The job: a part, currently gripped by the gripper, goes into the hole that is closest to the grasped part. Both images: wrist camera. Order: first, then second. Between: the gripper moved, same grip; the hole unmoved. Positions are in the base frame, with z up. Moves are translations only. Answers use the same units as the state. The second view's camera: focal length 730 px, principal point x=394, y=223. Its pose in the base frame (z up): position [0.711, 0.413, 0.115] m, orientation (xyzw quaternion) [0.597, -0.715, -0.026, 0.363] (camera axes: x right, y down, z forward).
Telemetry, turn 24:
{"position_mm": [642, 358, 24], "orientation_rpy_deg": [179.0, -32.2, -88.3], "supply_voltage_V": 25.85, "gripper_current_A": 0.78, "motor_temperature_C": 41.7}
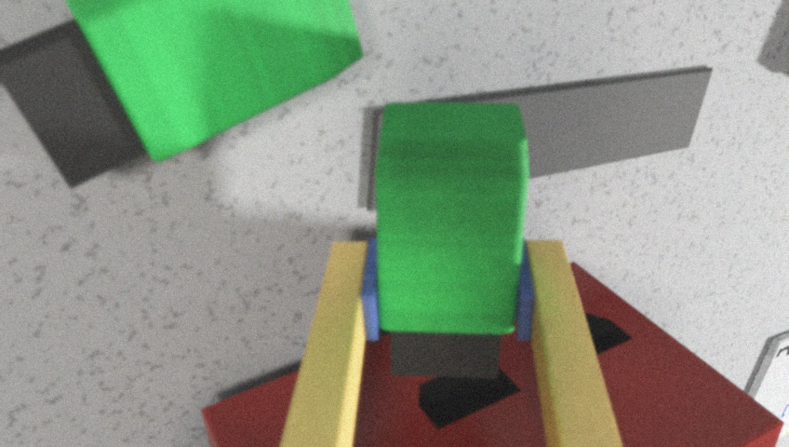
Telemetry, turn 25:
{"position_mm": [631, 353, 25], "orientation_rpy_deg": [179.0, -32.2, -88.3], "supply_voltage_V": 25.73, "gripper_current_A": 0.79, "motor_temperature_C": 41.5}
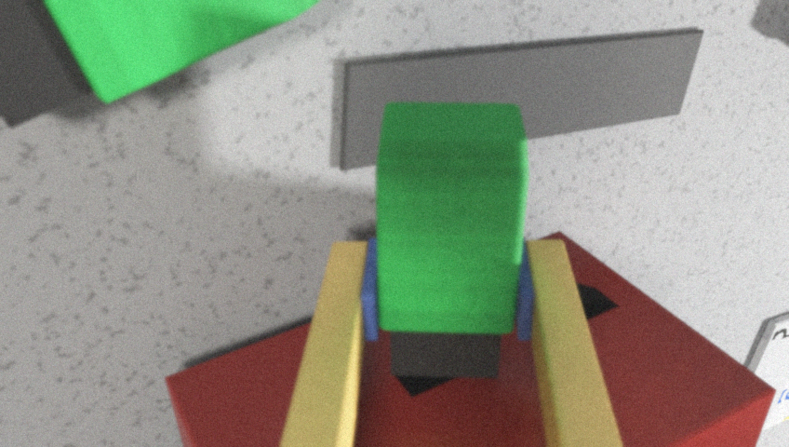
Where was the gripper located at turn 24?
[642, 358, 24]
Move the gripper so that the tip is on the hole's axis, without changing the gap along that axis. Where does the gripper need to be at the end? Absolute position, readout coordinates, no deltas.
[631, 353, 24]
